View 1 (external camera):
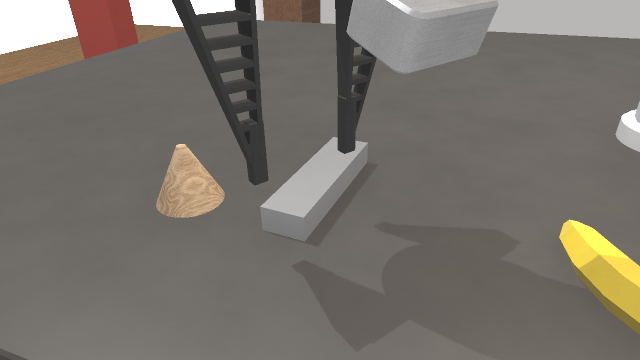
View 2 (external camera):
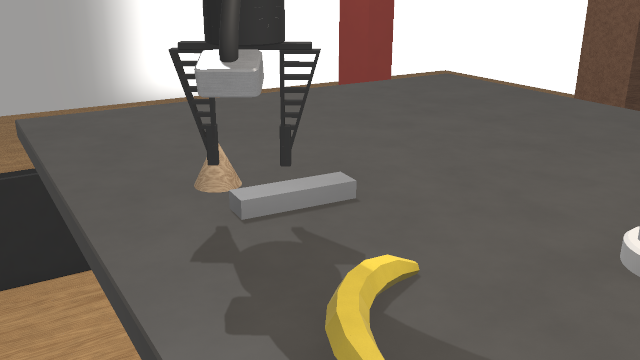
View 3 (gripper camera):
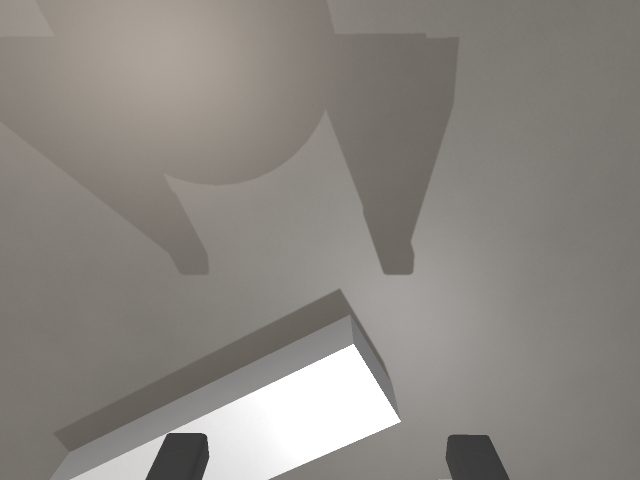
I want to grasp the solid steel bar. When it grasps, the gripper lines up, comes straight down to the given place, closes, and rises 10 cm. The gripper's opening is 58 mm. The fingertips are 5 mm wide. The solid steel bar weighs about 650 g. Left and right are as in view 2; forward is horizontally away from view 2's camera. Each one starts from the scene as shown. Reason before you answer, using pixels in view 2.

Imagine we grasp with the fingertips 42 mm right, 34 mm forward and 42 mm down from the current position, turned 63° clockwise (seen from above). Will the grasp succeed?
Open fingertips: (284, 185) and (307, 203)
Their height above the table: 10 mm
Way in: clear.
The fingers overlap it by 9 mm from their tips.
Width at the pads: 33 mm
Once gripped, the pads press on it head-on.
Weight: about 650 g
Center of mass: (294, 194), 0 mm horizontally from the middle of where it's gripped
The pads can hold that.
Answer: Yes.

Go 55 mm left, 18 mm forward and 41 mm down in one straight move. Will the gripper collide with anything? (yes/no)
Path of the gripper's tip: (249, 164) to (197, 198)
Height above the table: 53 mm to 12 mm
After 59 mm, a finger hits the solid steel bar at (236, 191).
Answer: yes
